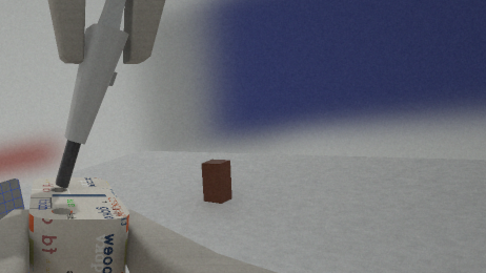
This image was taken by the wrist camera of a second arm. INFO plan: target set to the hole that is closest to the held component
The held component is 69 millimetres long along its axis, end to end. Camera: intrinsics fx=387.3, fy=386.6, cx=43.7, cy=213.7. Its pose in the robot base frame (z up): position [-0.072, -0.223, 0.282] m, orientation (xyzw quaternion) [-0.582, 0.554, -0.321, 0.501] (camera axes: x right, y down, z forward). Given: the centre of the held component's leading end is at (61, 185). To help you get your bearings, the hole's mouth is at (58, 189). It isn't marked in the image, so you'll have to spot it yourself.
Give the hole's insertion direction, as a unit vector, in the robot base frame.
[-0.04, 0.18, -0.98]
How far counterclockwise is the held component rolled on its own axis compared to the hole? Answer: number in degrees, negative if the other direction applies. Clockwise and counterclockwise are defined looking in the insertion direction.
4
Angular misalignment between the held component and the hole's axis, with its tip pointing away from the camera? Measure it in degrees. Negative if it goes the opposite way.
0
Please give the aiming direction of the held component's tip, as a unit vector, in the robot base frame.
[-0.07, 0.43, -0.90]
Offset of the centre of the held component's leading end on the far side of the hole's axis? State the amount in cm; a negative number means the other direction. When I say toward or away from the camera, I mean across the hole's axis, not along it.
0.01
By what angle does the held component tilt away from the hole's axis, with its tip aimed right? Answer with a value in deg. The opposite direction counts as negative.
-15
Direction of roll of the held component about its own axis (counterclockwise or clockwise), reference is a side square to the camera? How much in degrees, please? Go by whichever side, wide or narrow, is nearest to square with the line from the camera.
Counterclockwise, 10 deg
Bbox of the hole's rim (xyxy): [51, 186, 66, 191]
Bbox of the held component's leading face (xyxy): [55, 182, 67, 188]
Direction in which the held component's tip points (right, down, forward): [-0.26, 0.92, 0.30]
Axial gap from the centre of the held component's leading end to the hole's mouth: 0.15 cm
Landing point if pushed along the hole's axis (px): (61, 189)
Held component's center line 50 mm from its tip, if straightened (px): (63, 26)
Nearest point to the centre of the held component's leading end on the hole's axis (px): (58, 185)
